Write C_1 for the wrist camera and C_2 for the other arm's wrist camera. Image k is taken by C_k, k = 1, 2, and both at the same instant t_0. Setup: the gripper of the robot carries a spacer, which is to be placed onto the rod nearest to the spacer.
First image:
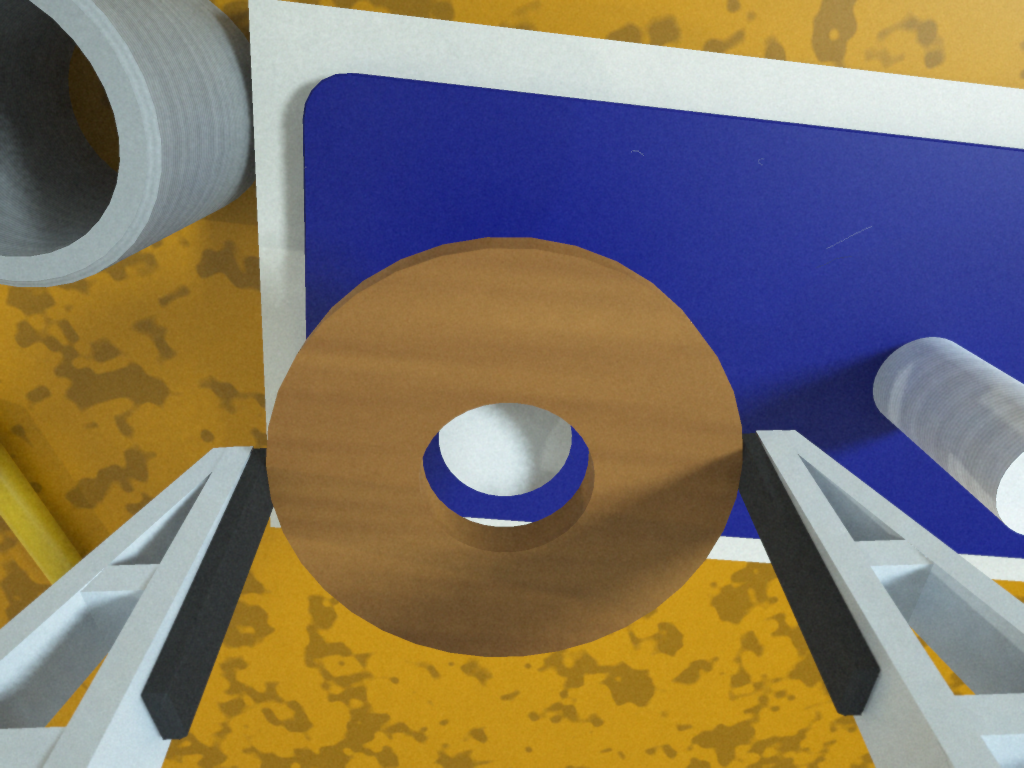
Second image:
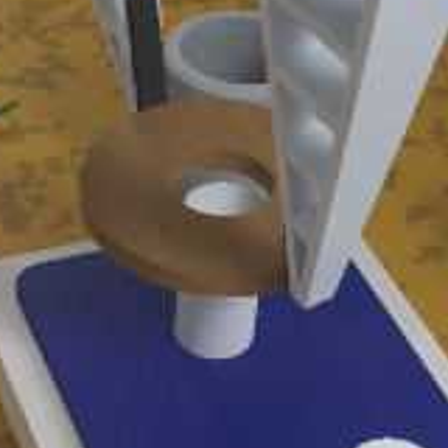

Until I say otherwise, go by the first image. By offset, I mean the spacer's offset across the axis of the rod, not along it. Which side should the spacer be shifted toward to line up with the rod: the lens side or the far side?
the lens side
